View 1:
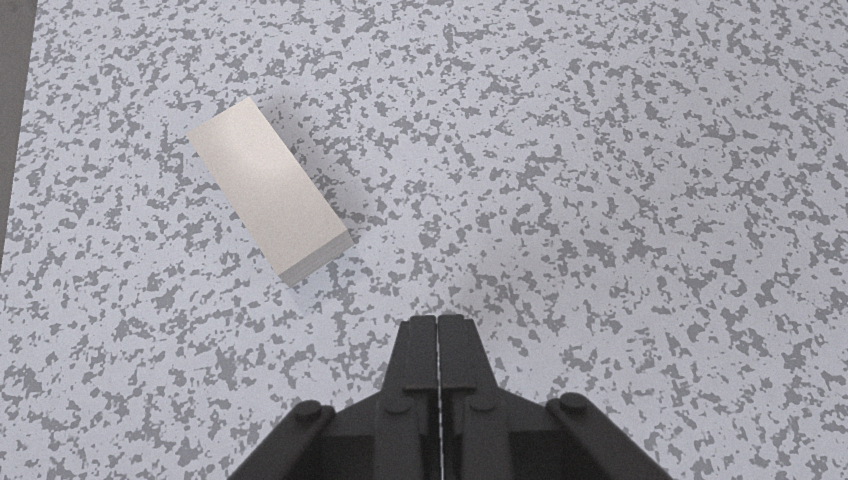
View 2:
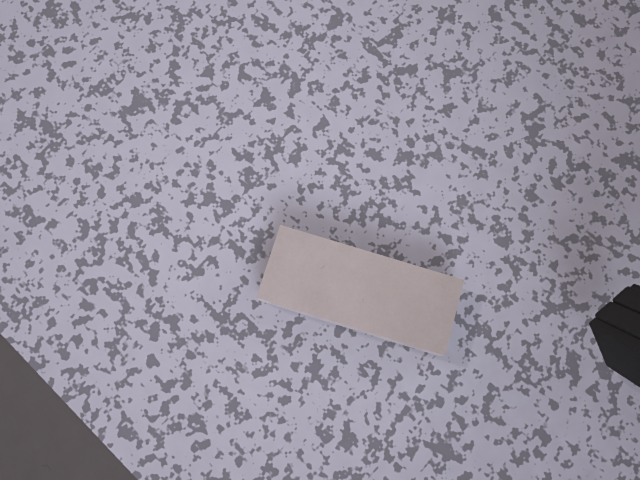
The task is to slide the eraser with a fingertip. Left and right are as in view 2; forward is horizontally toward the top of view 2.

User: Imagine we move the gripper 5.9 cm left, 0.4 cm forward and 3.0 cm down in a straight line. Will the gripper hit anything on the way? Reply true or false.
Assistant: true
